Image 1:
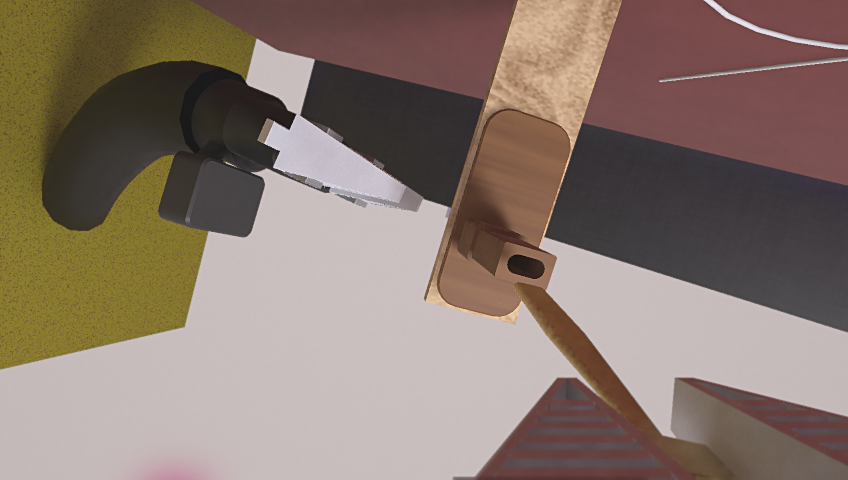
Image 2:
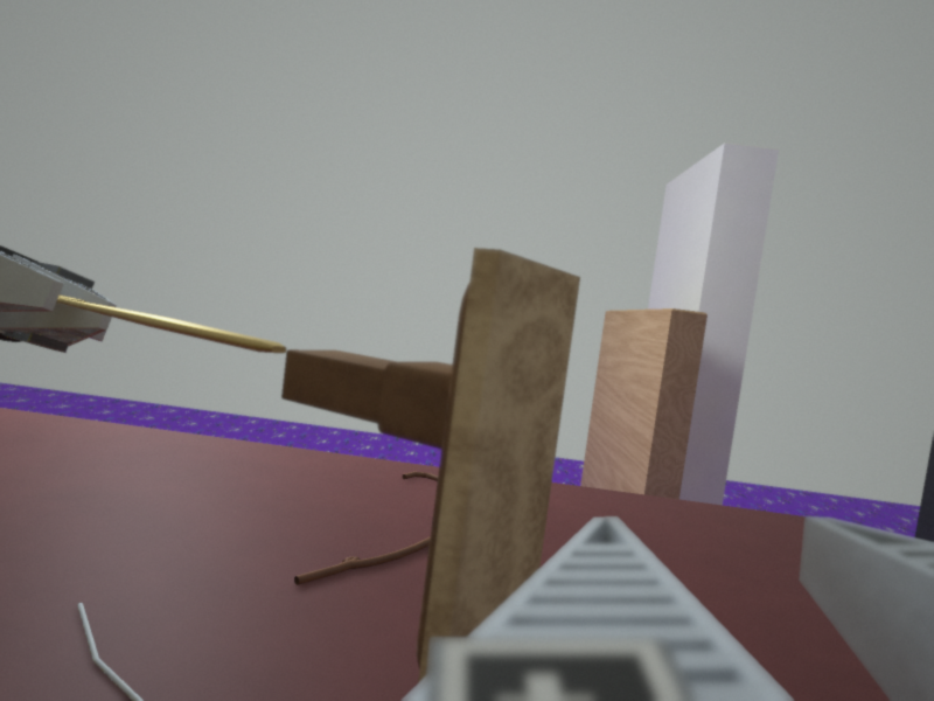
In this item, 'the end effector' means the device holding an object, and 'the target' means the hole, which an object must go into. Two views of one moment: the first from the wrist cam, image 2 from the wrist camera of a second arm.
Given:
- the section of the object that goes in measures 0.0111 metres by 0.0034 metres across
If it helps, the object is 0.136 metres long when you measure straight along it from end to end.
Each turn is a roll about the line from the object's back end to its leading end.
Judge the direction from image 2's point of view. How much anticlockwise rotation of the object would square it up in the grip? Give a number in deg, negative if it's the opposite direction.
-13
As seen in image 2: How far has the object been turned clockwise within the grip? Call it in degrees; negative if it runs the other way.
-13
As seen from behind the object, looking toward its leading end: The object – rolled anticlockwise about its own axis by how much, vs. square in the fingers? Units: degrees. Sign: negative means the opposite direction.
-13
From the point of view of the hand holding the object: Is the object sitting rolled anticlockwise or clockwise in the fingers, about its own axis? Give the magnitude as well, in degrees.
clockwise, 13°
